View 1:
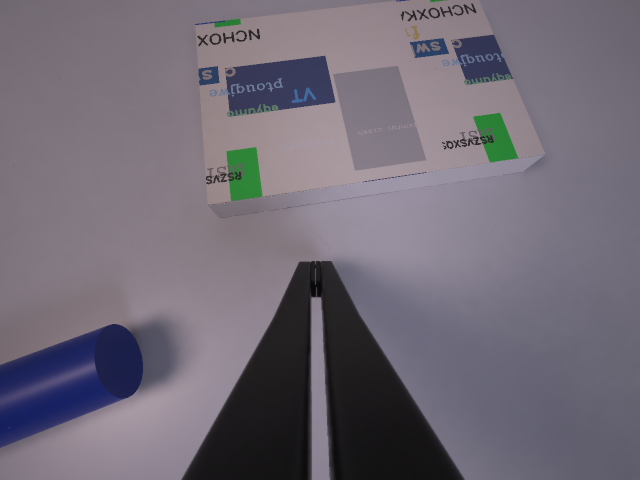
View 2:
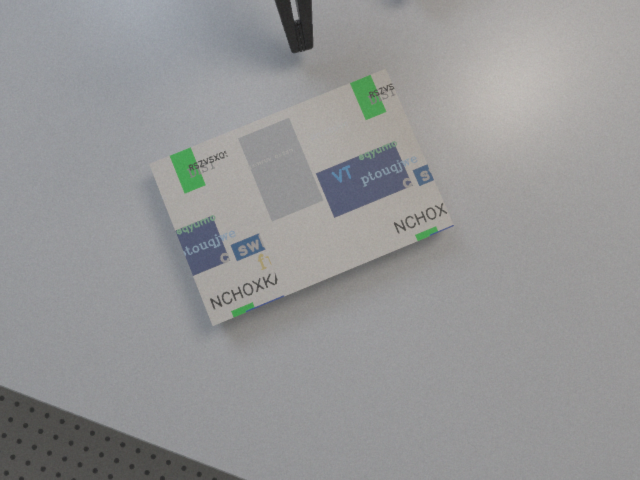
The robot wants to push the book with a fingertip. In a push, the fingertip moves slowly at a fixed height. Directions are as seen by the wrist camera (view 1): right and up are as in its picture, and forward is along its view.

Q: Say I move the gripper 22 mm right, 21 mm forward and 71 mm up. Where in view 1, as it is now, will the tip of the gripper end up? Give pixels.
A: [354, 142]

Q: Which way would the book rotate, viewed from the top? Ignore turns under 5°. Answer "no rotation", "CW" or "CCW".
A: no rotation
